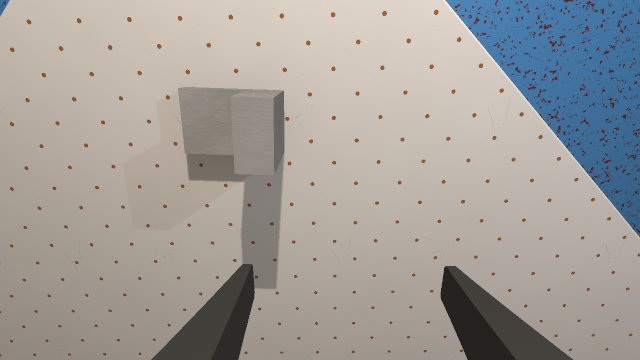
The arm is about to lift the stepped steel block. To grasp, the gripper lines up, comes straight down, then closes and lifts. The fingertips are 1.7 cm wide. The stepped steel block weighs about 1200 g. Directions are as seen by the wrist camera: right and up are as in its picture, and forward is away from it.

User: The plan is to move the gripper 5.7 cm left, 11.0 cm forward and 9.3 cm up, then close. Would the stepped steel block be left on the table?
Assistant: No.

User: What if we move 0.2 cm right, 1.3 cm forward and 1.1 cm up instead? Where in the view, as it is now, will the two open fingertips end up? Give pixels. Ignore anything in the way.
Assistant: [263, 249] and [436, 251]

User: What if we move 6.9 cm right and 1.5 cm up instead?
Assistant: [407, 245] and [596, 247]
